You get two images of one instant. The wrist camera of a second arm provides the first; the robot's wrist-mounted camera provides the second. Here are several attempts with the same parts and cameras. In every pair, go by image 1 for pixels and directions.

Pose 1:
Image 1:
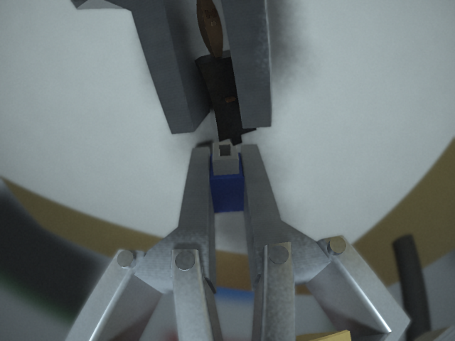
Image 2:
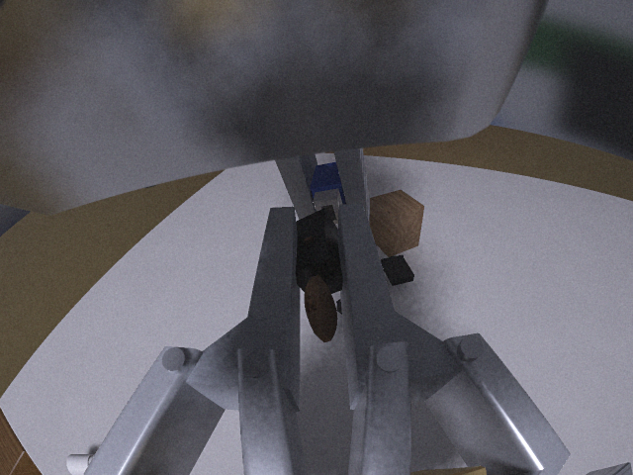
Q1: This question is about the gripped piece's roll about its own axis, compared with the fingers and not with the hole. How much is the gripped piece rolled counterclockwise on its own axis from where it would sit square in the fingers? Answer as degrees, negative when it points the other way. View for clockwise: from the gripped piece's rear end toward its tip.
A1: 26
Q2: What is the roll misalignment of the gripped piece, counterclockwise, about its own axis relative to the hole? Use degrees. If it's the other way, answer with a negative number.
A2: 13
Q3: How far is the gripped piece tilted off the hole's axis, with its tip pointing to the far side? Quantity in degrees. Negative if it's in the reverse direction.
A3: 0
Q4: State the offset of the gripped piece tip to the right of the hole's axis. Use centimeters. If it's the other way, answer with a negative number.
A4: 0.34
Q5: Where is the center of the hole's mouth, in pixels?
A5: (224, 150)
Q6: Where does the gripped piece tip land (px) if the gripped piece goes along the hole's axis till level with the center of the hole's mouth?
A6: (235, 151)

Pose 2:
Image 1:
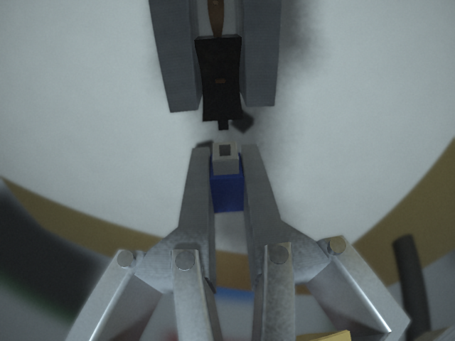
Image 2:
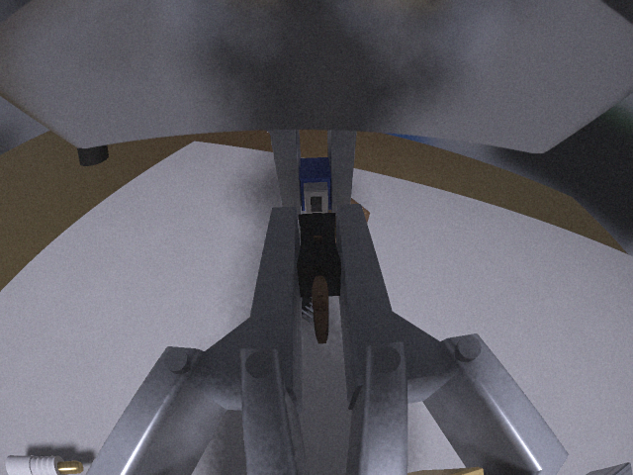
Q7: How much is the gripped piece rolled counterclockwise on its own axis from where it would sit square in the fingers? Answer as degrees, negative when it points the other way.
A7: 0
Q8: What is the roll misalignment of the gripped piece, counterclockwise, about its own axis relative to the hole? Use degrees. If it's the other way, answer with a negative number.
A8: 0
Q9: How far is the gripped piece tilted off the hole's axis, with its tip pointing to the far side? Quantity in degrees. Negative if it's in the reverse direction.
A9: 0
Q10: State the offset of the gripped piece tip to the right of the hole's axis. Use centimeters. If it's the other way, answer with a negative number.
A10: 0.00
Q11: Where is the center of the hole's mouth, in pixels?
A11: (224, 150)
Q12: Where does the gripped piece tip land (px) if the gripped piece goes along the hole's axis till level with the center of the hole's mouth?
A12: (224, 150)

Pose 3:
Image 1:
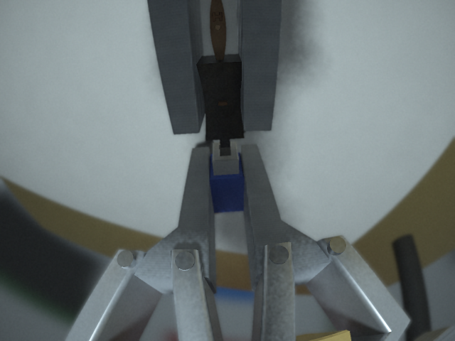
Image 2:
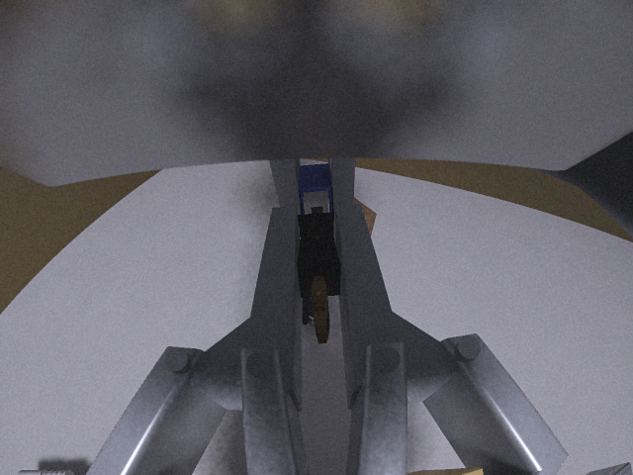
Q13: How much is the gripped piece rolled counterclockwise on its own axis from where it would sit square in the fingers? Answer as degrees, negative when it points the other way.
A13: 3
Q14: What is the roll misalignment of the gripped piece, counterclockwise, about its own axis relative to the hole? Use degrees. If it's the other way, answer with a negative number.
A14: 0
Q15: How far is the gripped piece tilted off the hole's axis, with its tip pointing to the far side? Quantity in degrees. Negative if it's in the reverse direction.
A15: 0
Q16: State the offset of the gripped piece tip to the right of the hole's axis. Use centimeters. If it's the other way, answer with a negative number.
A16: 0.02
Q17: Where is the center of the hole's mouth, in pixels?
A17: (224, 150)
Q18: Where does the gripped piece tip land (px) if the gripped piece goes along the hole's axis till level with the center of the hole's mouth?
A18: (225, 150)

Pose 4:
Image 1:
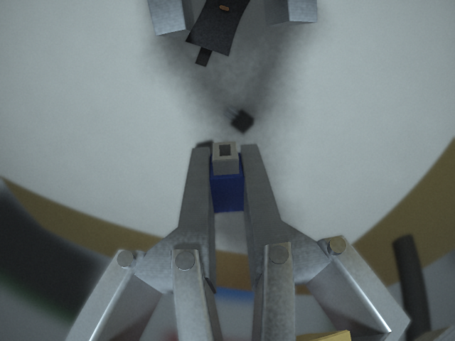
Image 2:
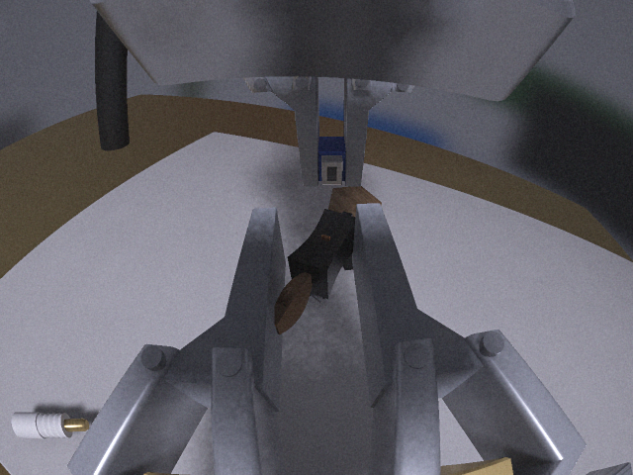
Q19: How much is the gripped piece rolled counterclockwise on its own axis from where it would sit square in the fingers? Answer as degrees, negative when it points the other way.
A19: 1
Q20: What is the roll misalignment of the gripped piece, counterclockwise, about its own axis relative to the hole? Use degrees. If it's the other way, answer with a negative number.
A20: 1
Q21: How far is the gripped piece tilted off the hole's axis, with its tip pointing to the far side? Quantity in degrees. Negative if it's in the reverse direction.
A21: -3
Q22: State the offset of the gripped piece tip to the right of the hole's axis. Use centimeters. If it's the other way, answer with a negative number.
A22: -0.48
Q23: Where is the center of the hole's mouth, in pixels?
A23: (224, 150)
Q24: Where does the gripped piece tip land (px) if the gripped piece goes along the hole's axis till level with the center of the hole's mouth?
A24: (209, 148)

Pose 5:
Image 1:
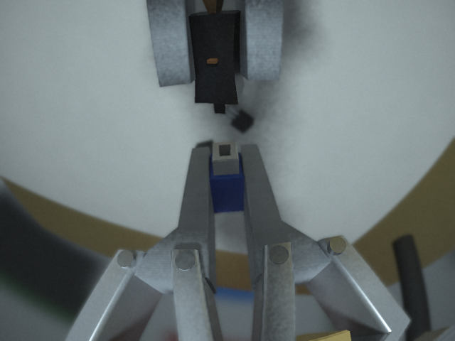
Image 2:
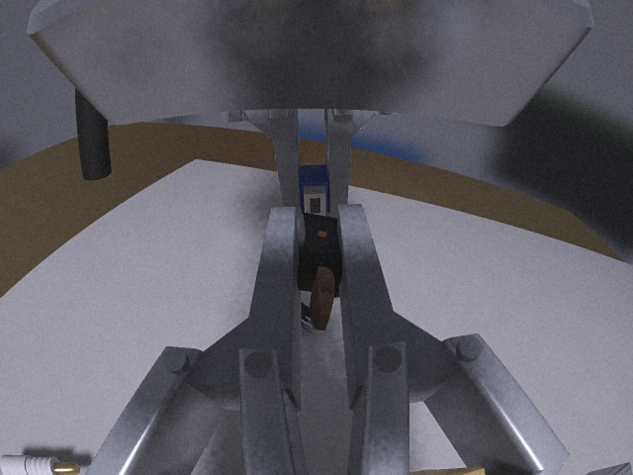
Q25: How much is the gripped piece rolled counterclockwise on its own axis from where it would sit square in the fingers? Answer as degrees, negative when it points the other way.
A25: -14
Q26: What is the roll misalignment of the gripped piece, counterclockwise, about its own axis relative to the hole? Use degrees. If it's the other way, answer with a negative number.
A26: -14
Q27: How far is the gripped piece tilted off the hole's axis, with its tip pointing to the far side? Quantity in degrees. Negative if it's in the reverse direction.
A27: 6
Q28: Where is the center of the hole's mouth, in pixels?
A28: (224, 150)
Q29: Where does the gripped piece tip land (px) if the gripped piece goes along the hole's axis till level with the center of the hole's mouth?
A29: (225, 152)

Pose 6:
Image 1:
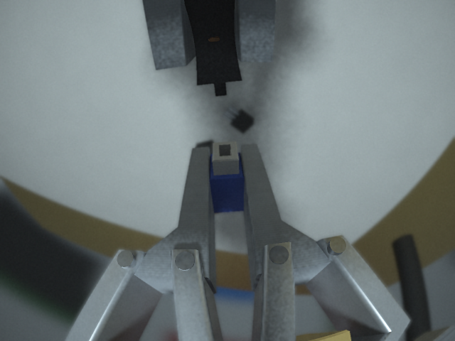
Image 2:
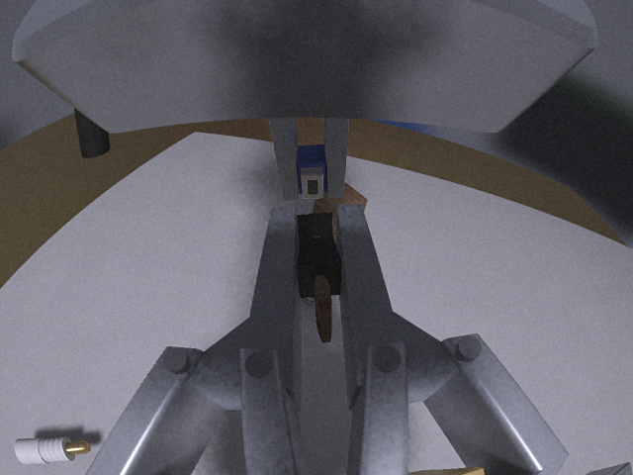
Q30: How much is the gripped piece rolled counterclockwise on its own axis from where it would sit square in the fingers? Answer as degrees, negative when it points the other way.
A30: 0
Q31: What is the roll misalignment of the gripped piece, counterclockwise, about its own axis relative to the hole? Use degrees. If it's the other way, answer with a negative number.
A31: 0
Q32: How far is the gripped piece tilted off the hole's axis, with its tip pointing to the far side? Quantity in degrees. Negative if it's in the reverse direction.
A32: 3
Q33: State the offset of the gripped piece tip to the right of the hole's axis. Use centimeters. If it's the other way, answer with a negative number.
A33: 0.00
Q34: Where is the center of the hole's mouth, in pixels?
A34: (224, 150)
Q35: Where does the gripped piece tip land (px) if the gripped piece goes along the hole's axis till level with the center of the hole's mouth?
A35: (224, 149)
